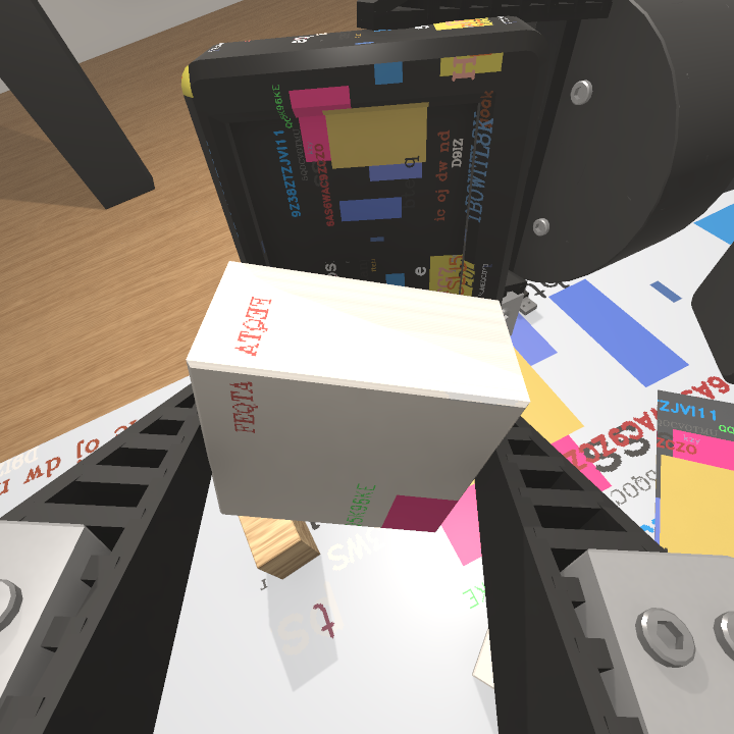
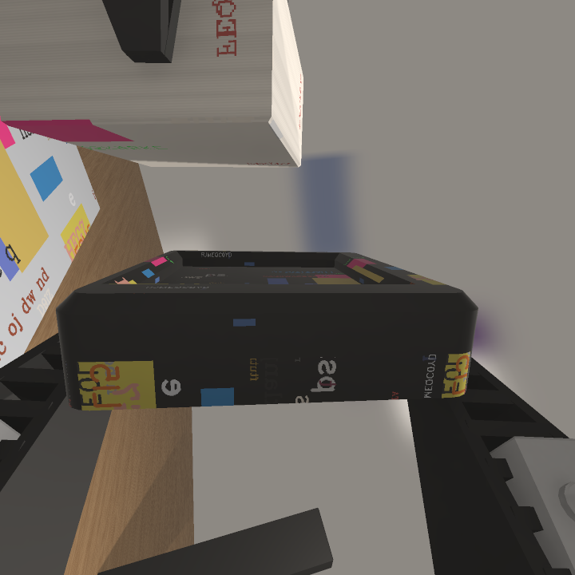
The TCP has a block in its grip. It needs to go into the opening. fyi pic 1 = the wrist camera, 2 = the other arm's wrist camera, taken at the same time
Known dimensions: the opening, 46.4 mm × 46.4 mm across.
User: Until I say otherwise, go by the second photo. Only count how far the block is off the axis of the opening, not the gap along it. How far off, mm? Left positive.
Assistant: 15.9 mm
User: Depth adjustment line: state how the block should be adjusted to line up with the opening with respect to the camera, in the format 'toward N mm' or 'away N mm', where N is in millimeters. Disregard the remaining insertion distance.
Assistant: toward 4.0 mm
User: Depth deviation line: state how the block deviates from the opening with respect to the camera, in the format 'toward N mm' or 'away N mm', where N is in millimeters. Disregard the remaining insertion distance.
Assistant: away 4.0 mm
